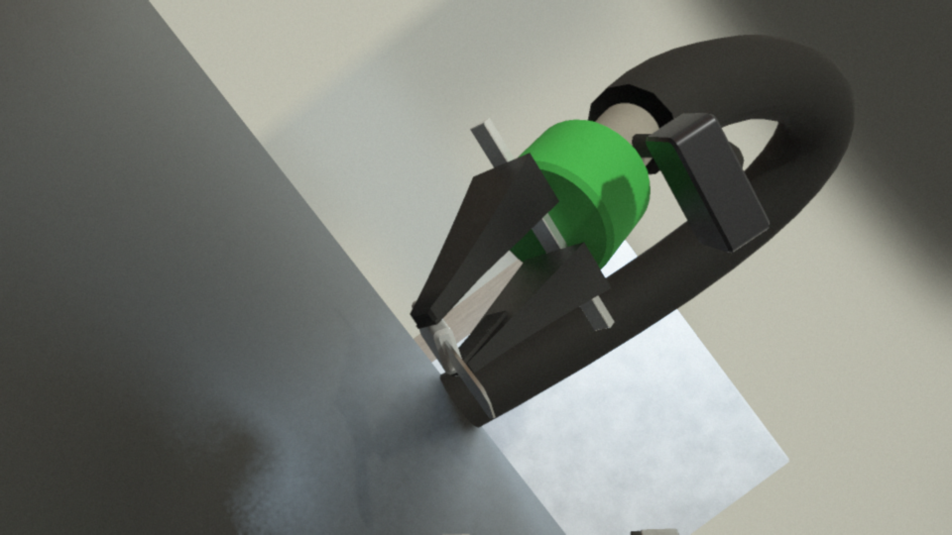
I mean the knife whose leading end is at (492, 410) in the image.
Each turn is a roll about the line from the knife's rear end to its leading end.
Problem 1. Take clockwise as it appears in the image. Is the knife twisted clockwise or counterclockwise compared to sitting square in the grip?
Clockwise
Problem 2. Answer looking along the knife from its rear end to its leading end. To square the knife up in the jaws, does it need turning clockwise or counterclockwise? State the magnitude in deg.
15° clockwise
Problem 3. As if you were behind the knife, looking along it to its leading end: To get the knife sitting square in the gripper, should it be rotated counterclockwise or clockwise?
Clockwise
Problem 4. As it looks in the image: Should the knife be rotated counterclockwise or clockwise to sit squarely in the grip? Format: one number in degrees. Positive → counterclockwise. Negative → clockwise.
15
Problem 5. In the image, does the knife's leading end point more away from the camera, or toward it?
Toward
